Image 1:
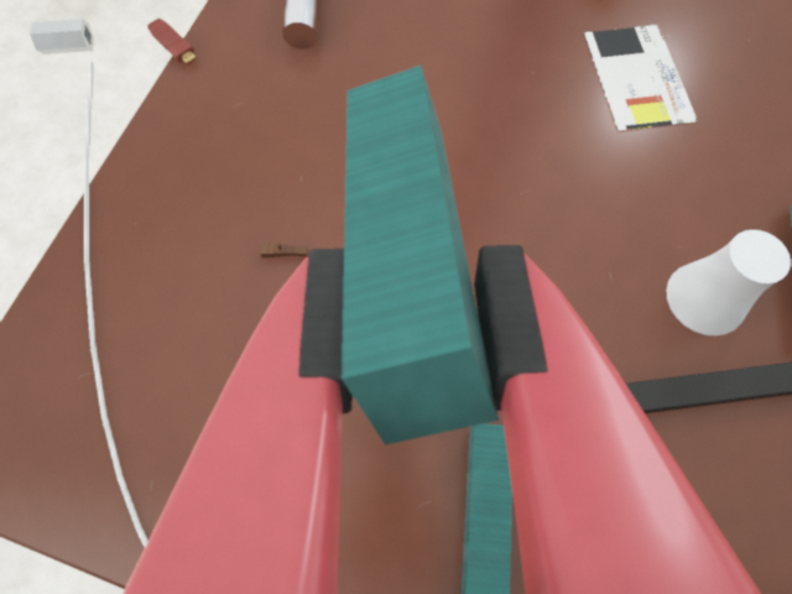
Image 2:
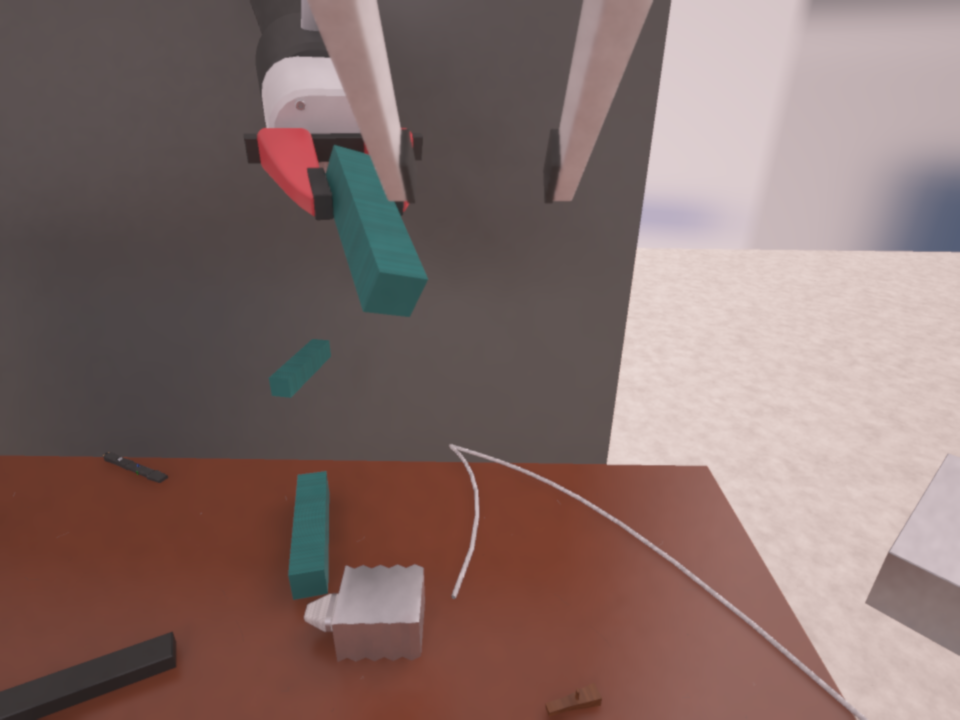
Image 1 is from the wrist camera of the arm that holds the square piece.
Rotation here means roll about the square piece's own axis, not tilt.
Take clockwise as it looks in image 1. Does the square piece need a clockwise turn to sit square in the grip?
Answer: Yes
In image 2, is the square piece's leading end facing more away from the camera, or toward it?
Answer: Toward
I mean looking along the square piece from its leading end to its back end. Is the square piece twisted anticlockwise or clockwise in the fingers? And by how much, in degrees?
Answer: Clockwise, 18 degrees
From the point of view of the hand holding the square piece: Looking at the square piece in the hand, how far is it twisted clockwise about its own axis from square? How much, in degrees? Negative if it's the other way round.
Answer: -18
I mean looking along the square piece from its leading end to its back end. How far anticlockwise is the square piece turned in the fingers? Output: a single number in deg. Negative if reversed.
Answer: -18
